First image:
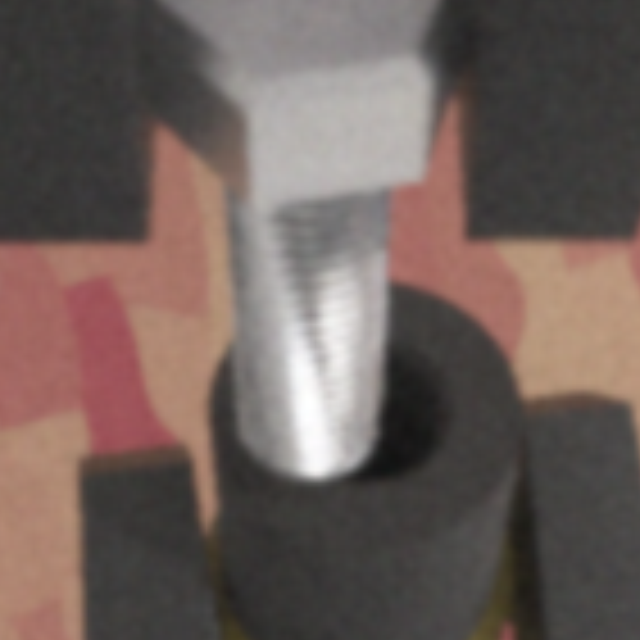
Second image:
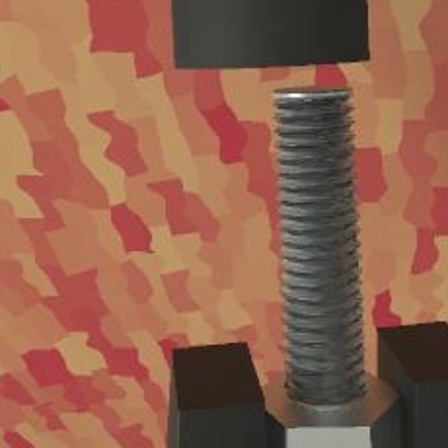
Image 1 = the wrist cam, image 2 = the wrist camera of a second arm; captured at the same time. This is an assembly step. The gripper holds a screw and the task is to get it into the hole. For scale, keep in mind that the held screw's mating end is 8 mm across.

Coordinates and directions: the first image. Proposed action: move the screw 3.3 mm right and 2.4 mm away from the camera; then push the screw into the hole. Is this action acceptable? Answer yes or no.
Yes. It's already straight, so go ahead.
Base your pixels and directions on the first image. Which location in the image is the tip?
(308, 421)
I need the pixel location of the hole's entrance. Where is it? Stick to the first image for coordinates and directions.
(365, 408)
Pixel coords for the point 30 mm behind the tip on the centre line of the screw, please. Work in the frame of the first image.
(306, 67)
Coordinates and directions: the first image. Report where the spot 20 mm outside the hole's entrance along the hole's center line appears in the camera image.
(375, 201)
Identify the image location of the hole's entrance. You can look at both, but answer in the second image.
(272, 63)
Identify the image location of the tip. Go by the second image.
(312, 88)
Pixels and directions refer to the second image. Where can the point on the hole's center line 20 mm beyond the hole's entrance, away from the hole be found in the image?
(281, 269)
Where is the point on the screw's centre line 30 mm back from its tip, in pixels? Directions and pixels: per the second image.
(326, 403)
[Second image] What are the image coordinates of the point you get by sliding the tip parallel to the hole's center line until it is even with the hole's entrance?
(311, 62)
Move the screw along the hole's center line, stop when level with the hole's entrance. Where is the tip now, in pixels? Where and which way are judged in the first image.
(308, 442)
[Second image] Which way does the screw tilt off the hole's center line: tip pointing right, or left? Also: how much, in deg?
0°
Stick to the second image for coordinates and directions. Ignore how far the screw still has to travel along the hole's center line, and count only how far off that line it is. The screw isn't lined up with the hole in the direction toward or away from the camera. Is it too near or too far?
Too near
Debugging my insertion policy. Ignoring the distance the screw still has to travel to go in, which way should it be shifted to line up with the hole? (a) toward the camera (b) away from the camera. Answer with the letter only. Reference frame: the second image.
b
